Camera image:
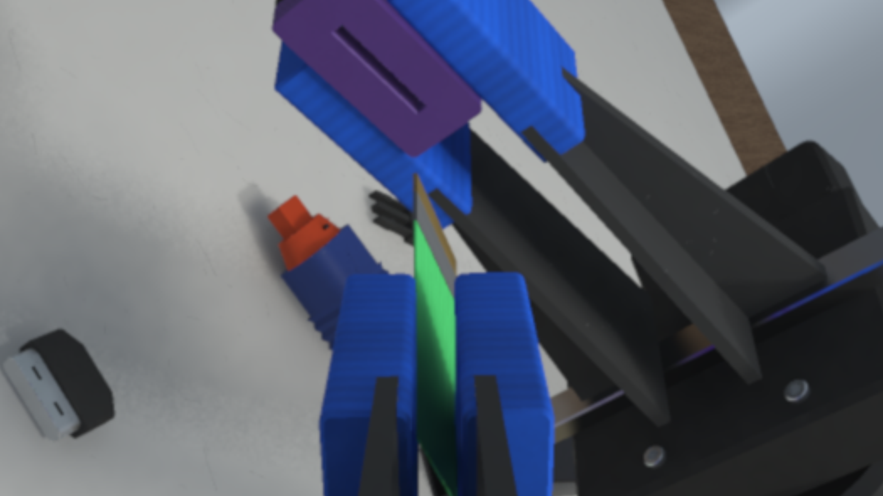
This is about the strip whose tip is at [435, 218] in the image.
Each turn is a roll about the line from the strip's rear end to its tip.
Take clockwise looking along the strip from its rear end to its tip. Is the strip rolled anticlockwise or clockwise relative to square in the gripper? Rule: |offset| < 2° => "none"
anticlockwise
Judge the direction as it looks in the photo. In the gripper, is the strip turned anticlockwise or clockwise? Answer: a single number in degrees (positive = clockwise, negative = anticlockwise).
-18.3
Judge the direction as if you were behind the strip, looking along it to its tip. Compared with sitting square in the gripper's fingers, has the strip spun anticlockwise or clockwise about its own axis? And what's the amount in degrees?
18.3° anticlockwise
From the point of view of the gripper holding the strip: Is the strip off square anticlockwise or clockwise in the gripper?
anticlockwise
